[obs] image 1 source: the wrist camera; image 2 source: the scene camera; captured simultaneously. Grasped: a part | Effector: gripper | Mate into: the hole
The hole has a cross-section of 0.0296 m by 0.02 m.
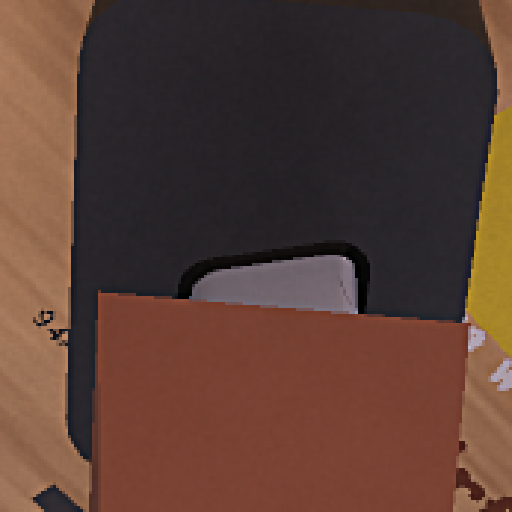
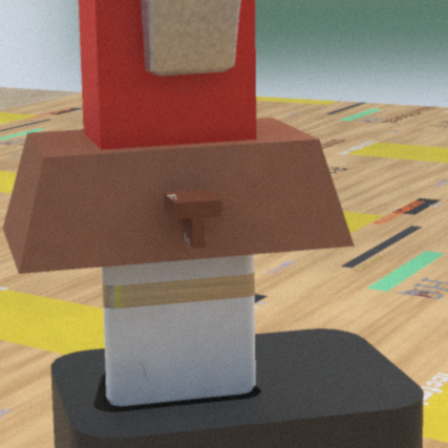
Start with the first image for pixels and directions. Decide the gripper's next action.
It's lined up and straight, so guide it straight in.
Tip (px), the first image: (267, 346)
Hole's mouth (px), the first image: (266, 350)
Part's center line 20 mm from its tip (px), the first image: (261, 499)
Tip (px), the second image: (173, 382)
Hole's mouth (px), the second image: (169, 383)
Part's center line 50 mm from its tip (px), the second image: (166, 105)
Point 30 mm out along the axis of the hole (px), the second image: (165, 220)
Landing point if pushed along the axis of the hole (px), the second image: (173, 383)
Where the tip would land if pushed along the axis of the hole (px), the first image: (267, 345)
